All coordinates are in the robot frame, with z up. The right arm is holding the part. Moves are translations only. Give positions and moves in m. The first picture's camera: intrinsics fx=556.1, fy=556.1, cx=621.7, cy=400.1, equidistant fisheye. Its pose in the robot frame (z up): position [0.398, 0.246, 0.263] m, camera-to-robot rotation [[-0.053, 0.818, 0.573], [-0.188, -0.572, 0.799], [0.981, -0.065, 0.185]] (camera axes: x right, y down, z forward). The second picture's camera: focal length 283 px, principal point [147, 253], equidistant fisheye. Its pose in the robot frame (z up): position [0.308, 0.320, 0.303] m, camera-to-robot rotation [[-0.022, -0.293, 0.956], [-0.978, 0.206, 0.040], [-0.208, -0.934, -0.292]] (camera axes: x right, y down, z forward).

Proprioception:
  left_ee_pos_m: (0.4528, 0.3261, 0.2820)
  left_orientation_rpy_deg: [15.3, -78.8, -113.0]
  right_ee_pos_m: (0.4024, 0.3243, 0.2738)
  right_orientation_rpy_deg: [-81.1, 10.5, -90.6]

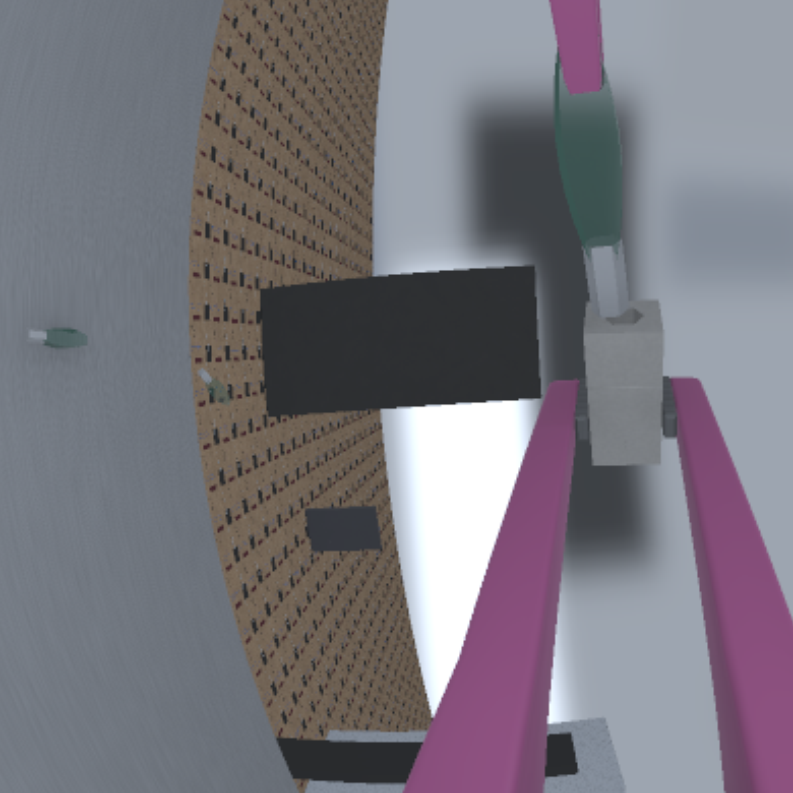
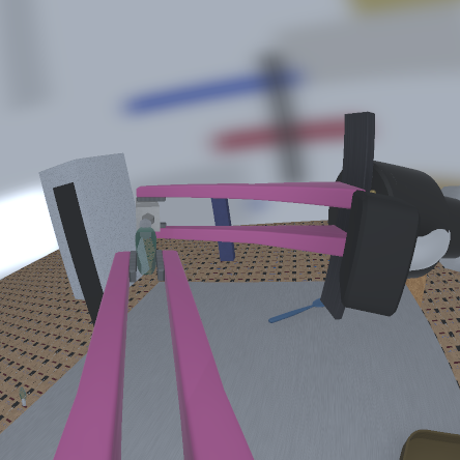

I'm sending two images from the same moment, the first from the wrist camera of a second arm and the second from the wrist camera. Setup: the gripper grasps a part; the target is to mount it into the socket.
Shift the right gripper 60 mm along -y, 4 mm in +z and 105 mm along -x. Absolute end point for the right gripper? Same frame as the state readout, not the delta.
(0.2974, 0.2643, 0.2778)

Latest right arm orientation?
[-81.1, 10.5, -90.6]
